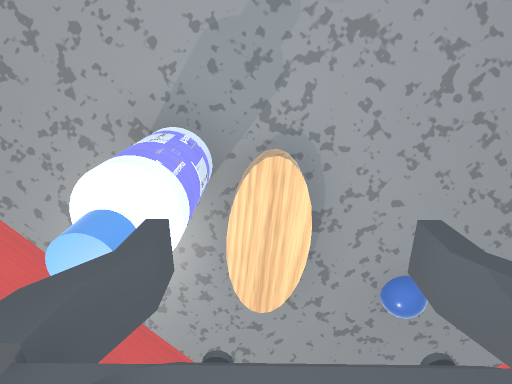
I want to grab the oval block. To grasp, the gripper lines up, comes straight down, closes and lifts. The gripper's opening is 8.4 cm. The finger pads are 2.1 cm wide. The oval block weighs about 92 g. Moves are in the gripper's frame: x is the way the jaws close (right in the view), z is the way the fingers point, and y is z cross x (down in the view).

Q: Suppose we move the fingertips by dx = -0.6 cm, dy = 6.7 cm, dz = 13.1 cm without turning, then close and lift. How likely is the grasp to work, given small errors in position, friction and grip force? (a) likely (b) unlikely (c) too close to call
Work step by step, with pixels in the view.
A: Open fingertips: (215, 235) and (320, 235)
Their height above the table: 1.2 cm
Way in: clear.
The fingers overlap it by 1.0 cm from their tips.
Width at the pads: 6.5 cm
Once gripped, the pads press on it head-on.
Weight: about 92 g
Center of mass: (268, 235), 0.1 cm horizontally from the middle of where it's gripped
The pads can hold that.
Answer: a

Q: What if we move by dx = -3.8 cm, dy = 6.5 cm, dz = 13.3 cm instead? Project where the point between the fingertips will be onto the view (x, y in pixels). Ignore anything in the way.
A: (228, 232)

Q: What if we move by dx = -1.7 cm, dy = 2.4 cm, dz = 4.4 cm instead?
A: (249, 243)

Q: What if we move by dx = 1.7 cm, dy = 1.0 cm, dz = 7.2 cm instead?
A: (310, 197)

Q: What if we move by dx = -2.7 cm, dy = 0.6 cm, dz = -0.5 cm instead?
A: (212, 269)

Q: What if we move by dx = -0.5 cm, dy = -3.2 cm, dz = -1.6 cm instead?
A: (281, 172)

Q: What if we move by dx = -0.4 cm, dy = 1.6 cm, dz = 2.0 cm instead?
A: (276, 255)

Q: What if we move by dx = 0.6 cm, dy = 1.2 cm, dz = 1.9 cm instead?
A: (301, 249)
